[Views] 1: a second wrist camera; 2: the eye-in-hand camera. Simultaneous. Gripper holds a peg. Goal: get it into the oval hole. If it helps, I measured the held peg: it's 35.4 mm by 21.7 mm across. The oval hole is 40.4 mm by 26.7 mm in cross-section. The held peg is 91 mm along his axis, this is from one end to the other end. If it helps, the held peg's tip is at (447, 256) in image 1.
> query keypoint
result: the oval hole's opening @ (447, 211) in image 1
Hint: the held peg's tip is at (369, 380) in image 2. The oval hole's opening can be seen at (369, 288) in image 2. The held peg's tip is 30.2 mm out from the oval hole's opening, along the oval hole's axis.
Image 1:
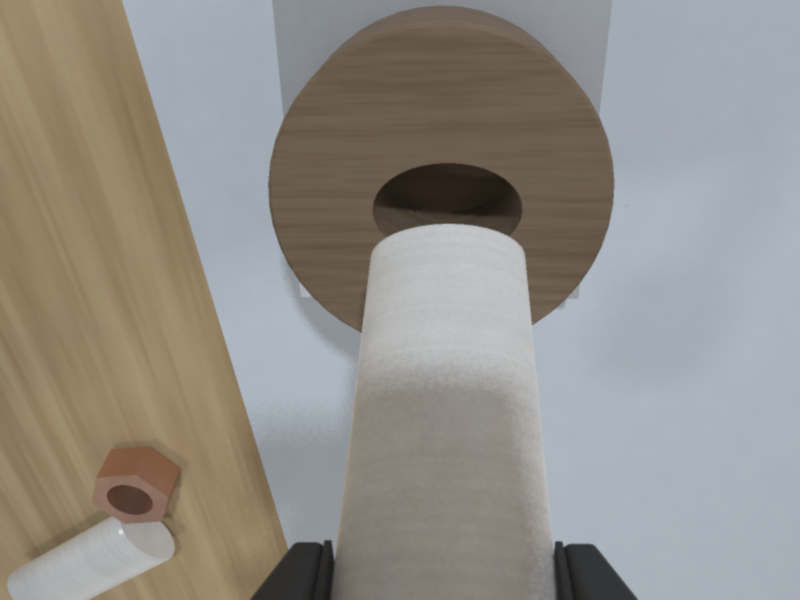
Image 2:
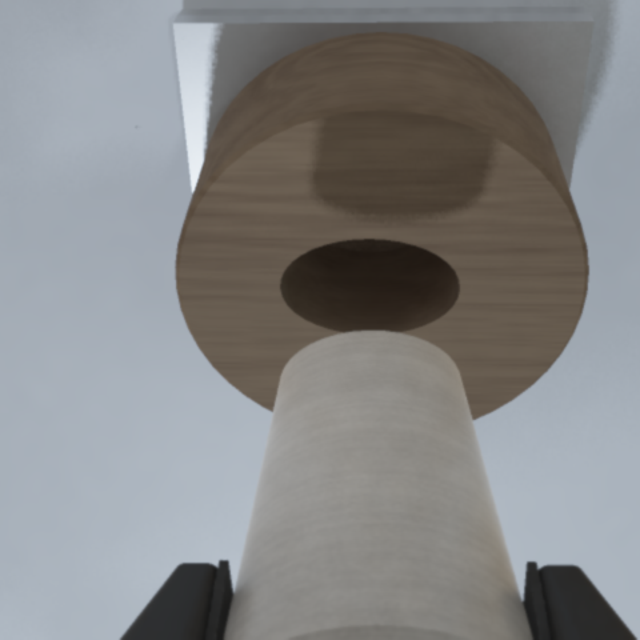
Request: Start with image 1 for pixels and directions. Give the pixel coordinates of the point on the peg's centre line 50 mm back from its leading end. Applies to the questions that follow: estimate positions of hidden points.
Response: (445, 446)

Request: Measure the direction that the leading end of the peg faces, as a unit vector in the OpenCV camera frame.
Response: [0.05, -0.74, 0.67]

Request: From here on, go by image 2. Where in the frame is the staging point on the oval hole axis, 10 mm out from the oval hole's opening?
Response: (369, 316)

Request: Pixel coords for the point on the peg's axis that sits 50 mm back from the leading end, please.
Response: (373, 513)

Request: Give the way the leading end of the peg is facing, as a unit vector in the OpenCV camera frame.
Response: [0.04, -0.24, 0.97]

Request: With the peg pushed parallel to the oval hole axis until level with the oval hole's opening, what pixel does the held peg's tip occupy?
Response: (370, 289)

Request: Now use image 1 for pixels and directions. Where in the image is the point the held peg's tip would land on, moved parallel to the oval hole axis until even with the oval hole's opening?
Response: (446, 209)

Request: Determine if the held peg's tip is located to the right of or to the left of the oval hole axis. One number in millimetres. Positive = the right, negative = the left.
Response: -0.2

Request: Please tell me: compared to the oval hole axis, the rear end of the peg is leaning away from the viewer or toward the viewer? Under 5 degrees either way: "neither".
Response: Away

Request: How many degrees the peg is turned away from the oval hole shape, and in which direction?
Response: 2° counterclockwise

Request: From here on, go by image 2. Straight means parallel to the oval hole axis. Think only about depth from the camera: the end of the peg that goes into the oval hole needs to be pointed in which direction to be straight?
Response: Toward the camera

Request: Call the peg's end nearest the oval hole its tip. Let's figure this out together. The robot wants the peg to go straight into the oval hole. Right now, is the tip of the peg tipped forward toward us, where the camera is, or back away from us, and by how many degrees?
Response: Back away from us, 20 degrees.
